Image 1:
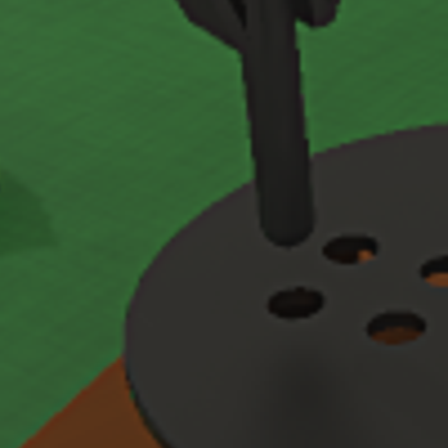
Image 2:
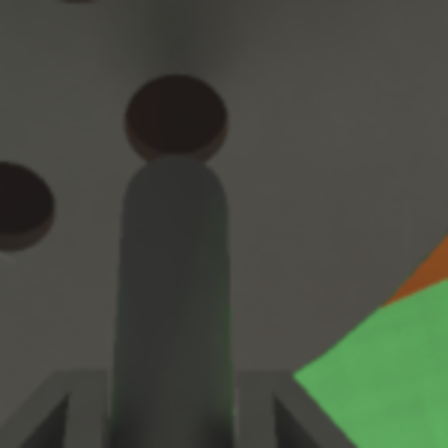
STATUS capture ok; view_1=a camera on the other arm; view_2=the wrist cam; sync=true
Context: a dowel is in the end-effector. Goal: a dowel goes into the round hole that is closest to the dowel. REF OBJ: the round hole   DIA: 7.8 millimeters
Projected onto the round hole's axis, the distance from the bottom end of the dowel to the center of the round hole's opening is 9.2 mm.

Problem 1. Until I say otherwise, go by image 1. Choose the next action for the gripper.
It's lined up and straight, so guide it straight in.
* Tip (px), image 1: (290, 243)
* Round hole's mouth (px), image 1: (296, 303)
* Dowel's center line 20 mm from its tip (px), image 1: (275, 105)
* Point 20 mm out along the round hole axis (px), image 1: (282, 170)
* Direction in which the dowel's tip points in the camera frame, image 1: [0.12, 0.86, 0.49]
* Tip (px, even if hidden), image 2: (175, 183)
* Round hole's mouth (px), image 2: (176, 123)
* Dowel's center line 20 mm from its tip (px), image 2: (173, 339)
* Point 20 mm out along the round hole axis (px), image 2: (174, 261)
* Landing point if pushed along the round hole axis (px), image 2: (176, 123)
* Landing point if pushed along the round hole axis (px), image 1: (296, 303)
